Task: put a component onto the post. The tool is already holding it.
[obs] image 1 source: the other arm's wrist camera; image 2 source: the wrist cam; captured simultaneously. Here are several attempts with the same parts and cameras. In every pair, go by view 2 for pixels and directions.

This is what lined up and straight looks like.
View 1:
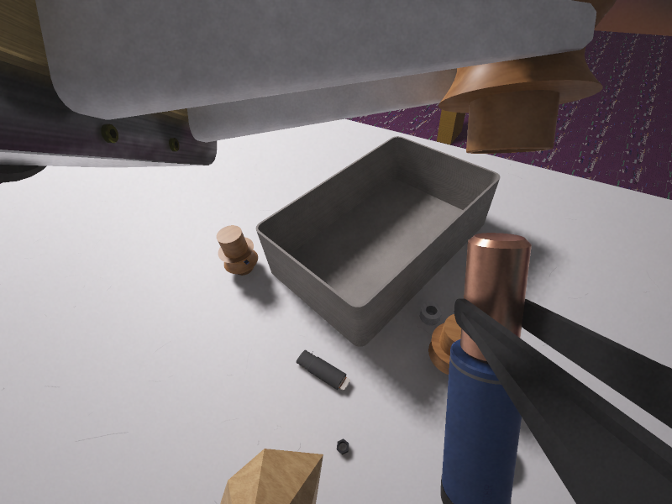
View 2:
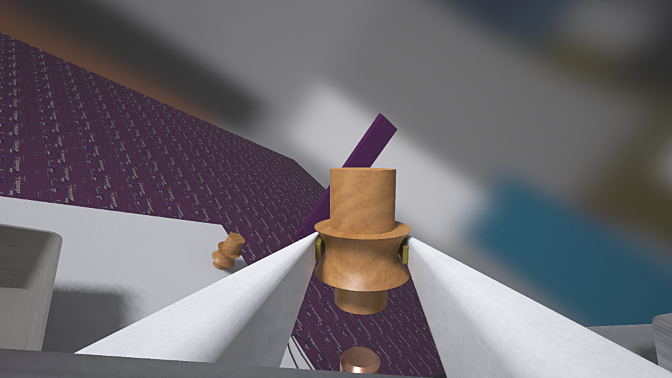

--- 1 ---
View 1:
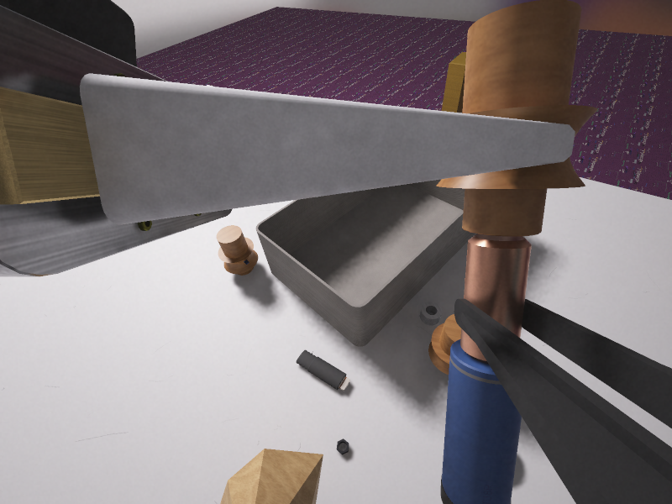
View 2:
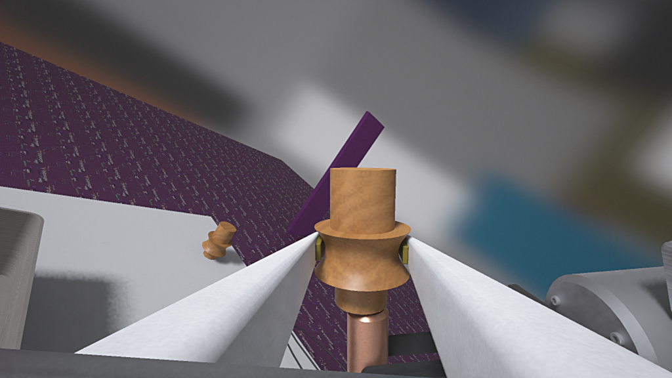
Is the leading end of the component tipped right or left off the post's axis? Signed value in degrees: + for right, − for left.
-1

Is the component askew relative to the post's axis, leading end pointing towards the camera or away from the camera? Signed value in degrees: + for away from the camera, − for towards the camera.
0

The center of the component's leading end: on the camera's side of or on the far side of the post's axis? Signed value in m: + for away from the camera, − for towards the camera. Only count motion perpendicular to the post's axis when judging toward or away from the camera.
0.0013

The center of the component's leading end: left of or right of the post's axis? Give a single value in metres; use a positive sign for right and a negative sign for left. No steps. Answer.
-0.0032

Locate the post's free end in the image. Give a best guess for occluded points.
[367, 306]

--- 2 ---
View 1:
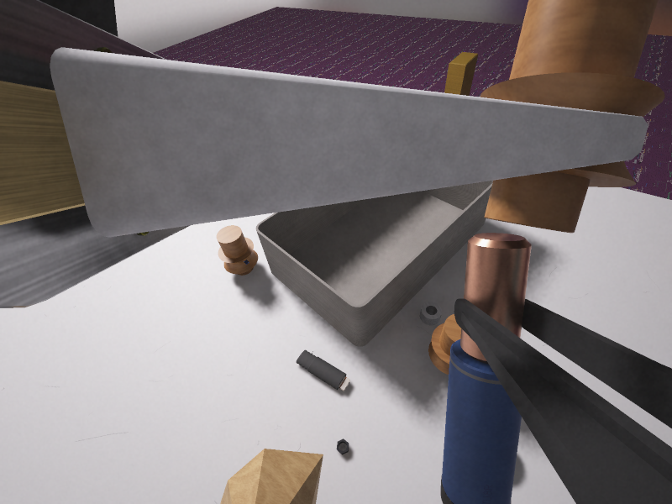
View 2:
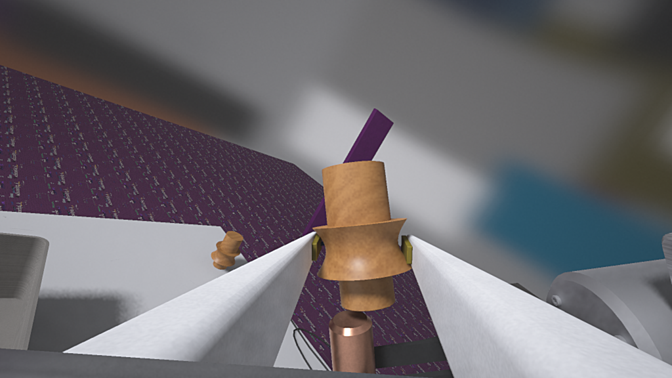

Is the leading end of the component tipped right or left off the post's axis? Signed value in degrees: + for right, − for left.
2

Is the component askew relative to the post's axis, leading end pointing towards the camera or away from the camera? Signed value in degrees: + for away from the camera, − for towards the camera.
-10

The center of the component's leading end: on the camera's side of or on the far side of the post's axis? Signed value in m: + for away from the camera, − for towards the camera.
0.0037

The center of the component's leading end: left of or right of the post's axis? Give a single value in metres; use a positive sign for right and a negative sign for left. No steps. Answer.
0.0086

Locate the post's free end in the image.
[350, 318]

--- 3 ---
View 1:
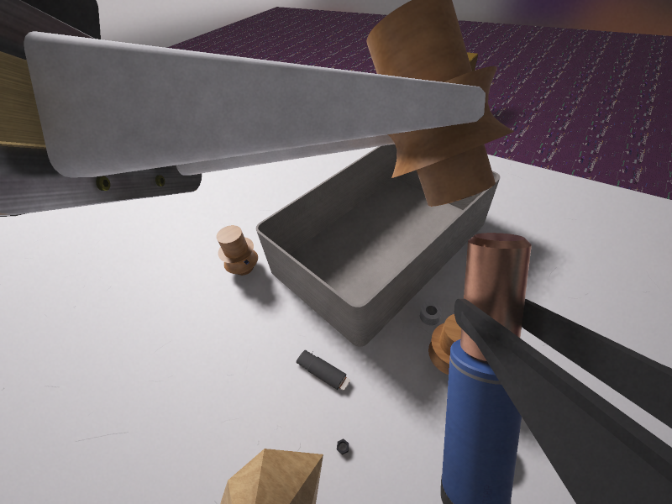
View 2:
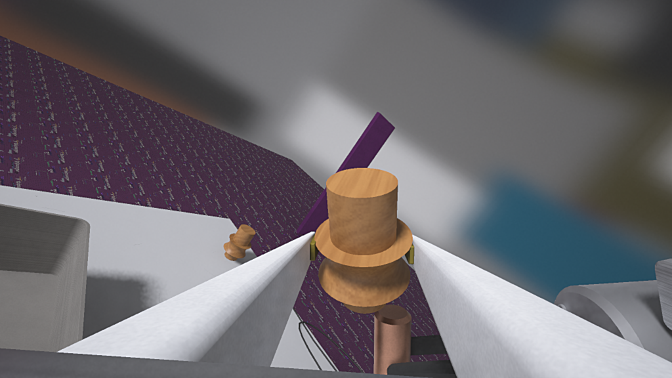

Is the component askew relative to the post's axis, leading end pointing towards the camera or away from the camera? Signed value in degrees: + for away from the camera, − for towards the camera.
20

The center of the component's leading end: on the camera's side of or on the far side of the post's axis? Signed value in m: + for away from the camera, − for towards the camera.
-0.0097

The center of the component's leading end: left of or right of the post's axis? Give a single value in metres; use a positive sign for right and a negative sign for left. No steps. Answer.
-0.0146

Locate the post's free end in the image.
[392, 311]
